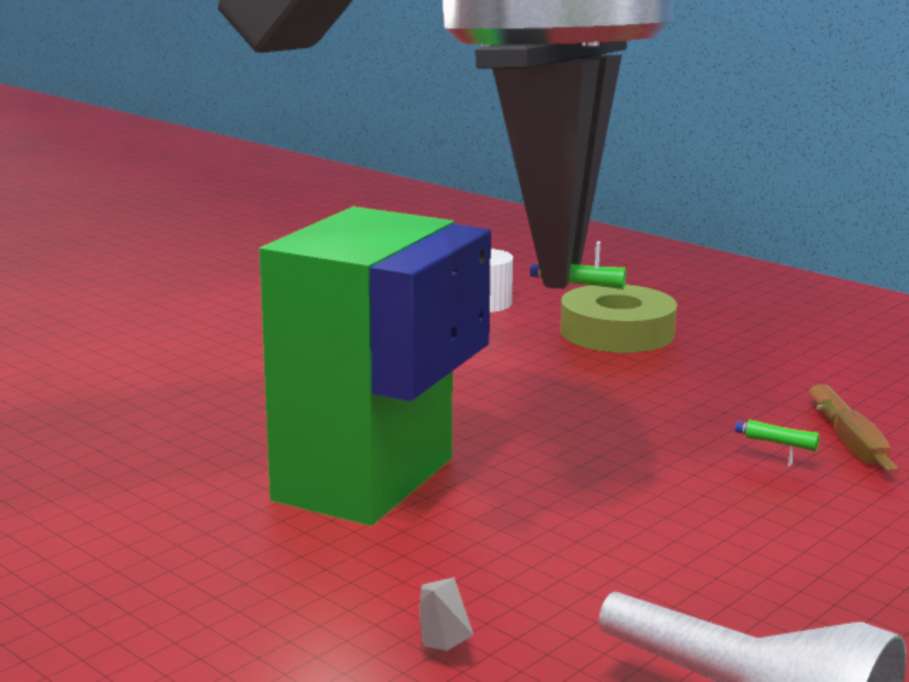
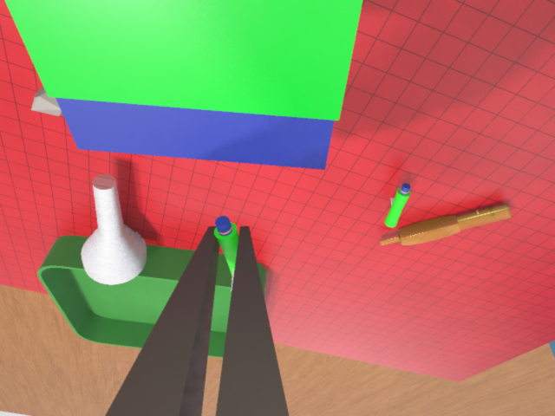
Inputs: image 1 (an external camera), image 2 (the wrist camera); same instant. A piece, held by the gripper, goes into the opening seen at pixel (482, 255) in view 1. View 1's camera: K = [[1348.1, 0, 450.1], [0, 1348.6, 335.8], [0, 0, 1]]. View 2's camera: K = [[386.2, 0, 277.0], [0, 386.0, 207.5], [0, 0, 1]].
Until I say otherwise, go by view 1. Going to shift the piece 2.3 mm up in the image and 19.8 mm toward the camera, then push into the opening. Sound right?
Not yet. That move goes the wrong way. Swing the piece's back end 3° down in the image and 10° toward the camera, pivoting on its tip. Shift the piece 2.3 mm up in the image and 19.8 mm away from the camera. Then push it straight in.
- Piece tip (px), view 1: [531, 270]
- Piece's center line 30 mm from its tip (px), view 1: [620, 278]
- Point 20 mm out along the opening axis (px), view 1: [533, 263]
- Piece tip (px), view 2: [221, 221]
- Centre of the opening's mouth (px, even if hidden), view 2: [292, 148]
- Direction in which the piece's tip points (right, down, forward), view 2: [-0.14, -0.67, -0.73]
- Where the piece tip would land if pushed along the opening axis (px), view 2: [215, 152]
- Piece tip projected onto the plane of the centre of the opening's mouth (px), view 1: [458, 259]
